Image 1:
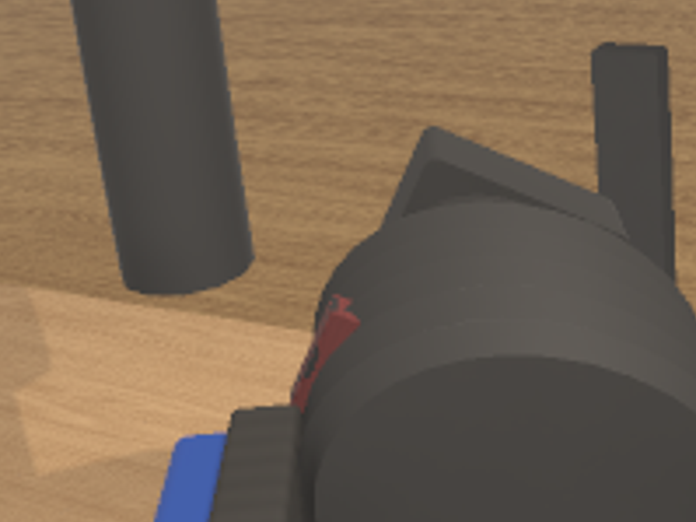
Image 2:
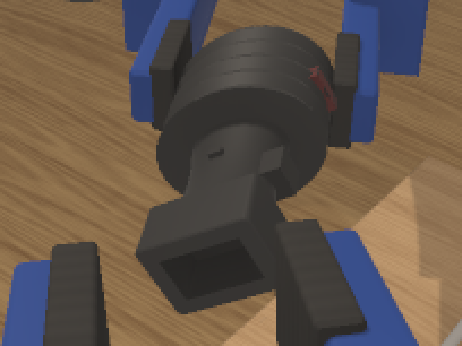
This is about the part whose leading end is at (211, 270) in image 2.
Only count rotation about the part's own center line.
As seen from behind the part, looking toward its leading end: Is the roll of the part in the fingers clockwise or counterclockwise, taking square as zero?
Clockwise

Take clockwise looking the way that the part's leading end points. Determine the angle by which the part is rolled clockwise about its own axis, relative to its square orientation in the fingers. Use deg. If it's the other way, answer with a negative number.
29

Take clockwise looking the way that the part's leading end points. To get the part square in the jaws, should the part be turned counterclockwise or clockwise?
Counterclockwise

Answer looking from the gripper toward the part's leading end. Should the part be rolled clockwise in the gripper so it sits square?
No
